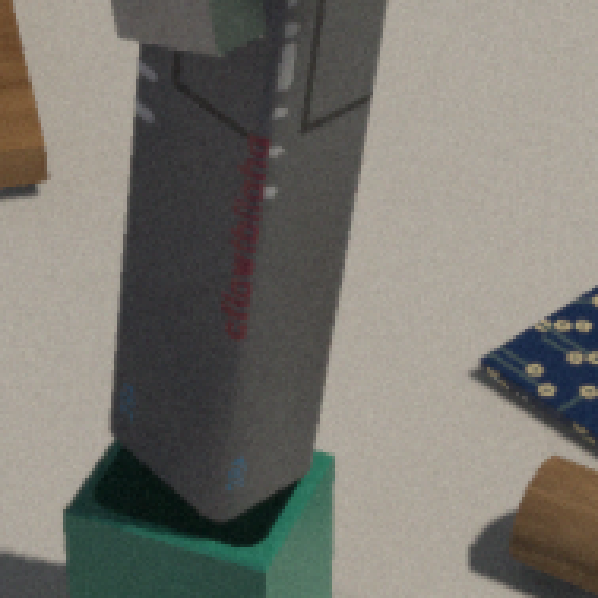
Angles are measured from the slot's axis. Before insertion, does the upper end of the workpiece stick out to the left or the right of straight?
right
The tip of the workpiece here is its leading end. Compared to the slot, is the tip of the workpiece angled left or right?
Left.
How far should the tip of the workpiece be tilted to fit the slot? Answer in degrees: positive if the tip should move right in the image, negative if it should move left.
+6°
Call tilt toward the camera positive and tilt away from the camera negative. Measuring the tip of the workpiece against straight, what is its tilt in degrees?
-3°
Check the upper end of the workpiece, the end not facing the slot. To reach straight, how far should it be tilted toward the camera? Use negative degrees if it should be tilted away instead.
-3°
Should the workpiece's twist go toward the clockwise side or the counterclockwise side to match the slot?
counterclockwise
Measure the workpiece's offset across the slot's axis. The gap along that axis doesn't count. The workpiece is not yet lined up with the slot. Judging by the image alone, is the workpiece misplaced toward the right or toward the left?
Toward the right
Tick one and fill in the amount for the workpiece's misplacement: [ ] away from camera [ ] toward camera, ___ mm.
Away from camera, 0.9 mm
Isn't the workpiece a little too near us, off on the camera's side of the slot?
No
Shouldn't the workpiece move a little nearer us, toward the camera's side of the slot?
Yes
